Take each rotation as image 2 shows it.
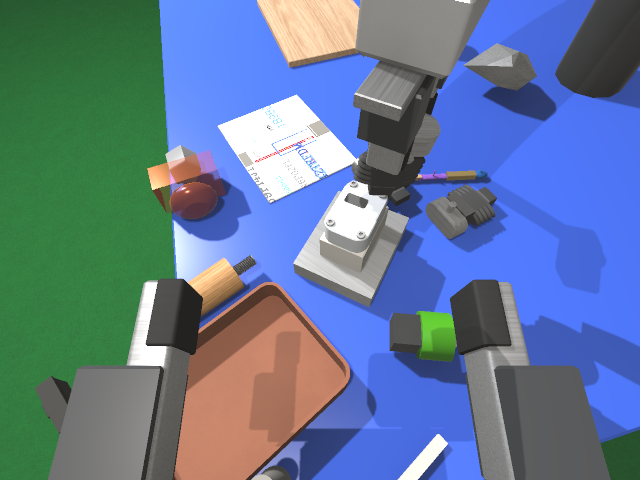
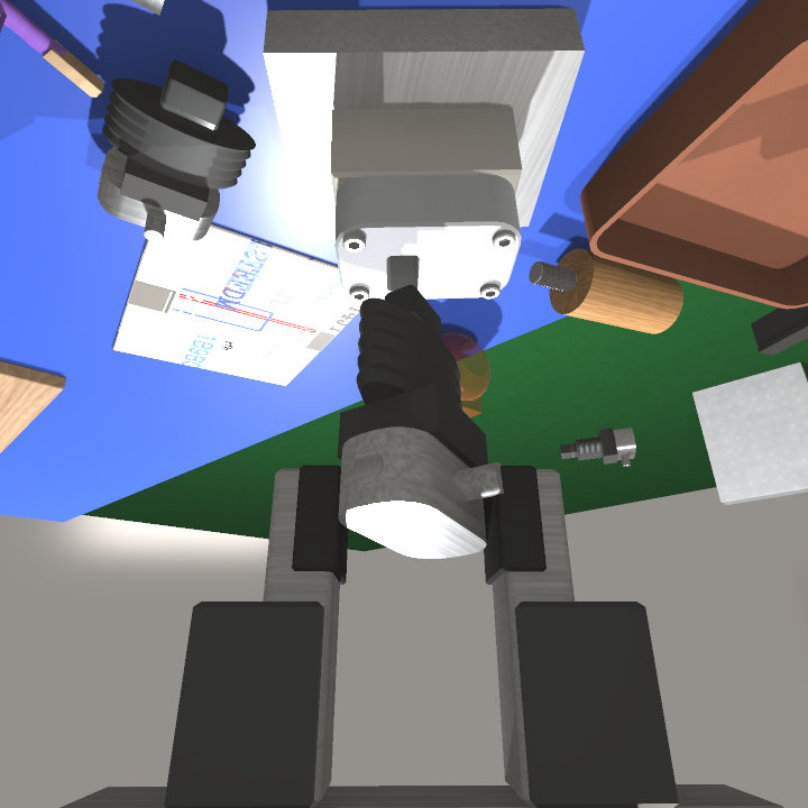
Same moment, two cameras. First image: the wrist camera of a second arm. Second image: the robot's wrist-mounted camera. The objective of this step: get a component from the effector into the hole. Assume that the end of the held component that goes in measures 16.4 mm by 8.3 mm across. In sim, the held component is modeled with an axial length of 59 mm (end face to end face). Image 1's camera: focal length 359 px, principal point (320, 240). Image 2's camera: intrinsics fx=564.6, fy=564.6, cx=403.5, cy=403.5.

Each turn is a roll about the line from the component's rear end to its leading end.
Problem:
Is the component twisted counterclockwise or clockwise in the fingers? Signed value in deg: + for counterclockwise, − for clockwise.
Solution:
+31
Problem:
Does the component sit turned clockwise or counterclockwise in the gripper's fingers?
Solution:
counterclockwise
